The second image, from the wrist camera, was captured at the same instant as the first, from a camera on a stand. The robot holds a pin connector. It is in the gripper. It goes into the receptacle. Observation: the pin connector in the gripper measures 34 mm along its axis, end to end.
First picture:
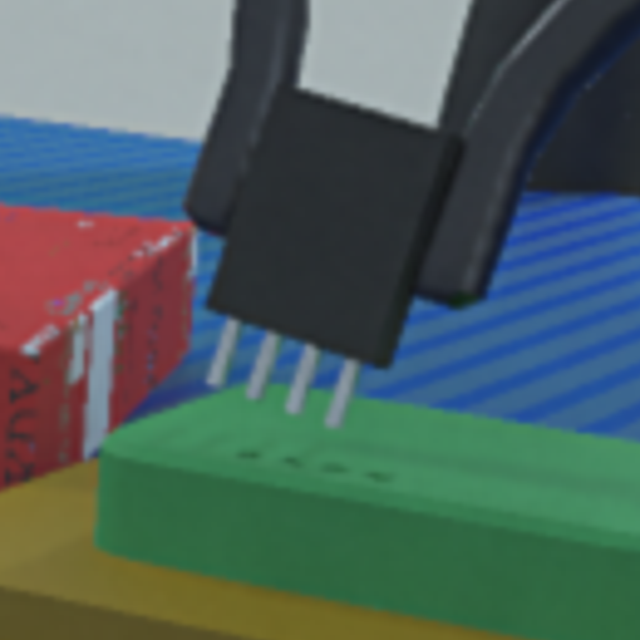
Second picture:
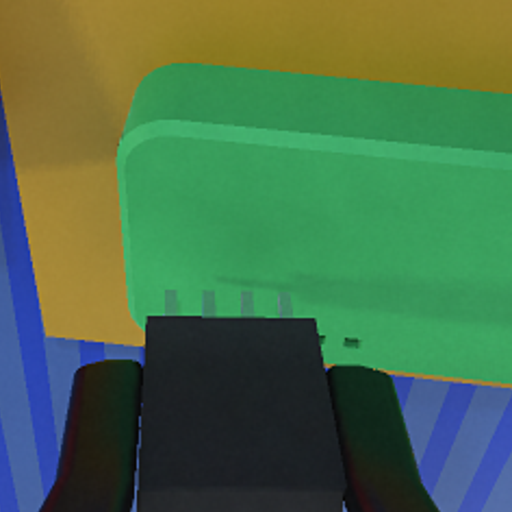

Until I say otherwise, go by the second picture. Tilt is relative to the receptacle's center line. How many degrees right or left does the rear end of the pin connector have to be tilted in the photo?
9° left.

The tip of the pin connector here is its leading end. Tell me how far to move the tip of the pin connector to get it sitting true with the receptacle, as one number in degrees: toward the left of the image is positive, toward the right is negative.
-9°

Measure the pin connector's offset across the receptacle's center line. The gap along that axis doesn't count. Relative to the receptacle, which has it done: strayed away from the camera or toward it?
toward

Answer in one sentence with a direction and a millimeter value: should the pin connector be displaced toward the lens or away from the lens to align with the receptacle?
It should be displaced 11.7 mm away from the lens.

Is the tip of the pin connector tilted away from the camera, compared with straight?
Yes

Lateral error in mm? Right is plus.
-10.7 mm
